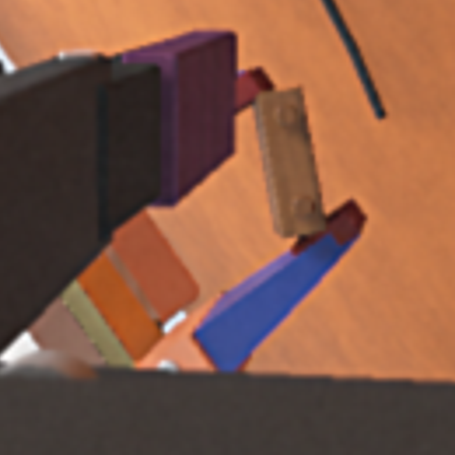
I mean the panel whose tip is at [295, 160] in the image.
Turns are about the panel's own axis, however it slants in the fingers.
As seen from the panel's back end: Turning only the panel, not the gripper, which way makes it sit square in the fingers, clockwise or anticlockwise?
clockwise
